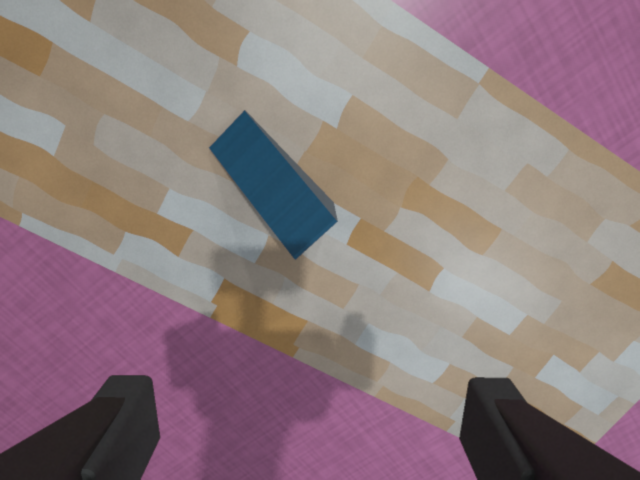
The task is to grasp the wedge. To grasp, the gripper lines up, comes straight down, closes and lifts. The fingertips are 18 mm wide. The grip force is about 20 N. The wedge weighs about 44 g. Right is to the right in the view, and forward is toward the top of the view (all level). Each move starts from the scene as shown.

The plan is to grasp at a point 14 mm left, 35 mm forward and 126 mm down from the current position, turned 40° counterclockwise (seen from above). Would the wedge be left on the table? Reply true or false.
false

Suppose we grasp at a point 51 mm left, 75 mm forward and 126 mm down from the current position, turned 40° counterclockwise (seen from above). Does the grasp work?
No.

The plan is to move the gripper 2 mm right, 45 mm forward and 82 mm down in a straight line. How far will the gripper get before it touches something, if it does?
All the way
